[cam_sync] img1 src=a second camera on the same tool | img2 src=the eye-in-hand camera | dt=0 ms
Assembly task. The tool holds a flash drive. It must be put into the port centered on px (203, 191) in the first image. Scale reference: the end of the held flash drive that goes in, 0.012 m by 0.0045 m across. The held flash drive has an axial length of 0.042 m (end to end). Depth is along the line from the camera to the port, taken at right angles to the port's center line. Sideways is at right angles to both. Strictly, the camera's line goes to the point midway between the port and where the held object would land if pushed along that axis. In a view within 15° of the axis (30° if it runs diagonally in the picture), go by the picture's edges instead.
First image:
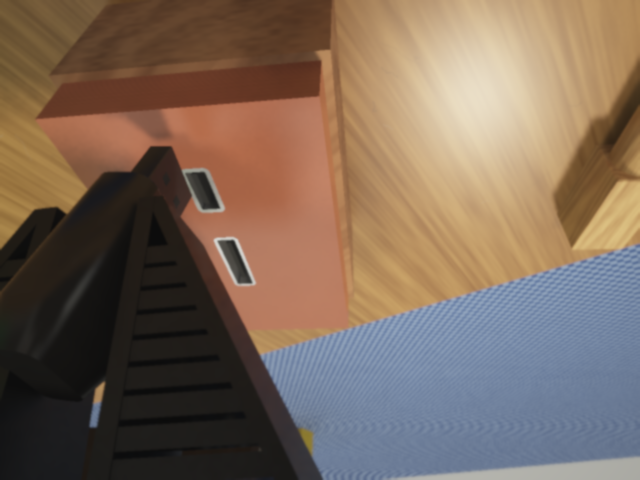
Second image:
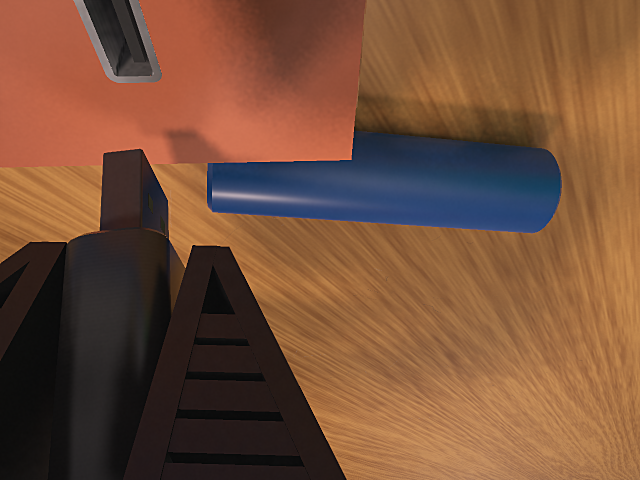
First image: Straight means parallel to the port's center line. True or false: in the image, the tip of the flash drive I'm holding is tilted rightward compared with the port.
True
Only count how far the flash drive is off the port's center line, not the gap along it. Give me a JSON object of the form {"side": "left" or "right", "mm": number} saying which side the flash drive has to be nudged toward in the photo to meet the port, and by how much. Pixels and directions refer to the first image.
{"side": "right", "mm": 7}
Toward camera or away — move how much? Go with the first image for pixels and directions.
13 mm away from the camera.
